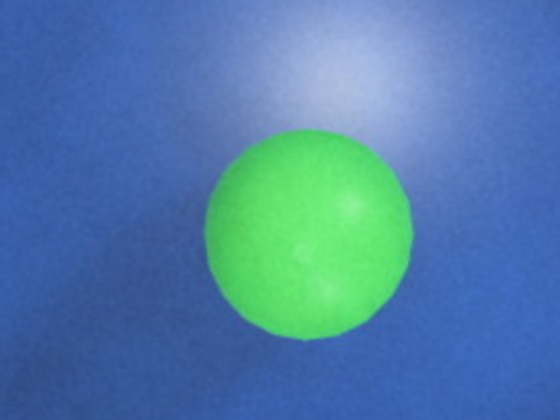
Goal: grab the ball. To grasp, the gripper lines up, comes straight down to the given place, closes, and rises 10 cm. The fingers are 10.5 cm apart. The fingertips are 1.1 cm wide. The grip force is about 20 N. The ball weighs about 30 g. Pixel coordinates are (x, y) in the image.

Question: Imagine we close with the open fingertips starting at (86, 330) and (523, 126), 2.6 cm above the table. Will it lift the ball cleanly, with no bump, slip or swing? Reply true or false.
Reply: true
